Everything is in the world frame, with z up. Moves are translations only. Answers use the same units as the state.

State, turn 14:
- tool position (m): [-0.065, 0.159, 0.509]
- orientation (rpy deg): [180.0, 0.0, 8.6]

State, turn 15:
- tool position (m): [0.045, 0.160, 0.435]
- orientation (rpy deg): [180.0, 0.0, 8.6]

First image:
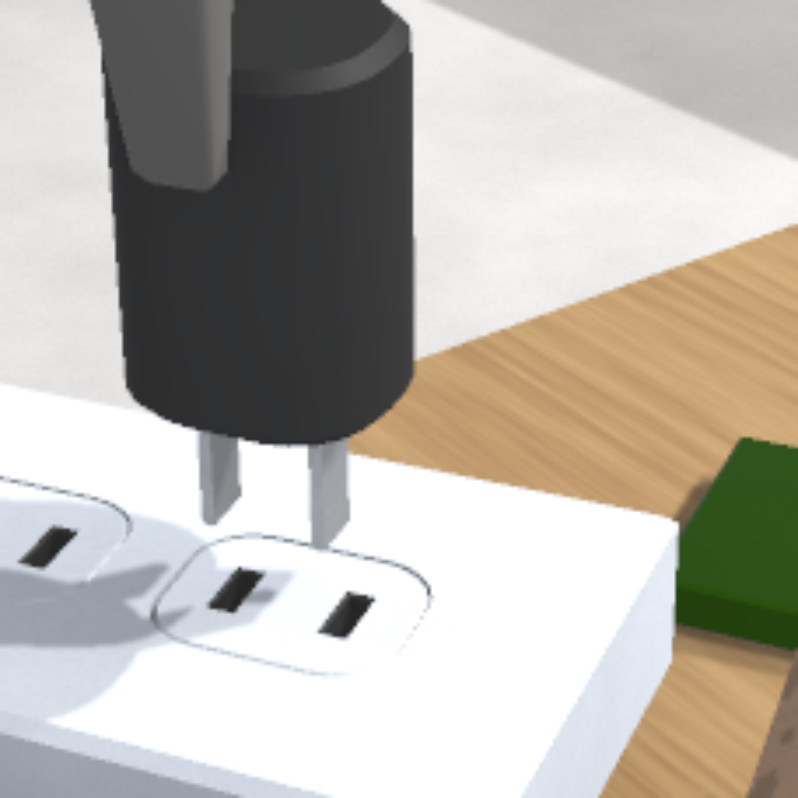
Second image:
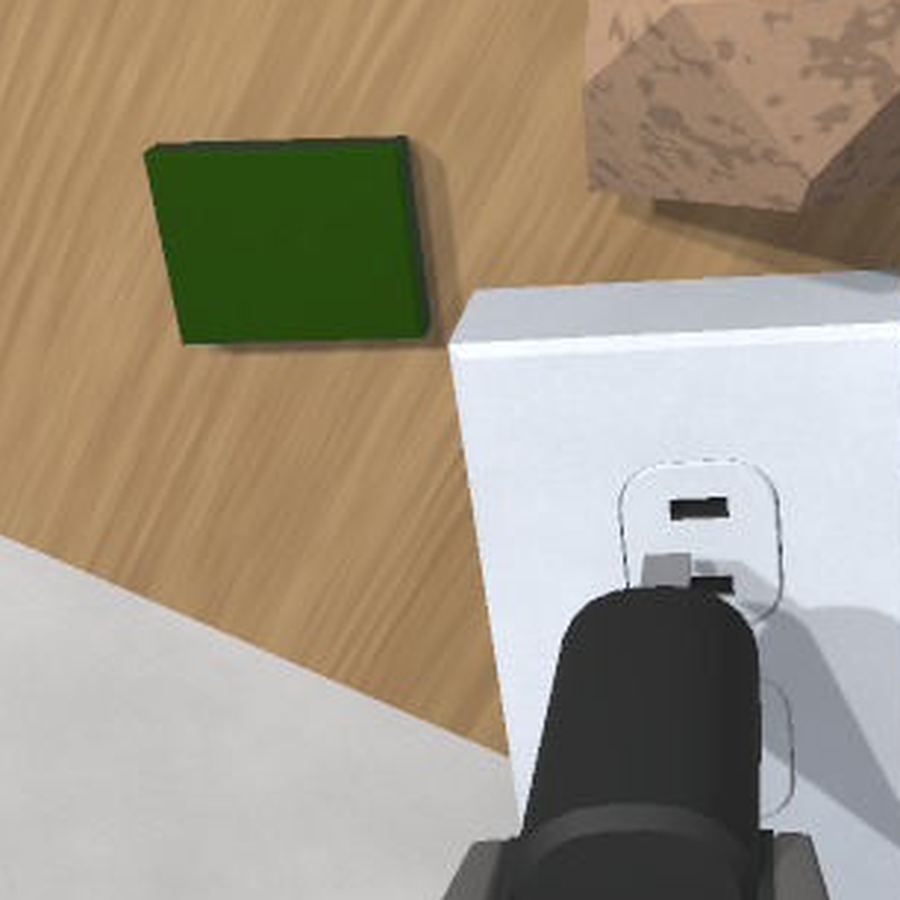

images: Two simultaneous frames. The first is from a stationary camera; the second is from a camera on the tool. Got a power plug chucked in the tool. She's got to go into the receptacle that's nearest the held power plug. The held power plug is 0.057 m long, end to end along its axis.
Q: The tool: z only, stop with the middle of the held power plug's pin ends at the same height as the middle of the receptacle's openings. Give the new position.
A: [0.045, 0.160, 0.429]

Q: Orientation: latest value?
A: [180.0, 0.0, 8.6]

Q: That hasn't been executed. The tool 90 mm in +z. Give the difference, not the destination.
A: [0.000, 0.000, 0.090]
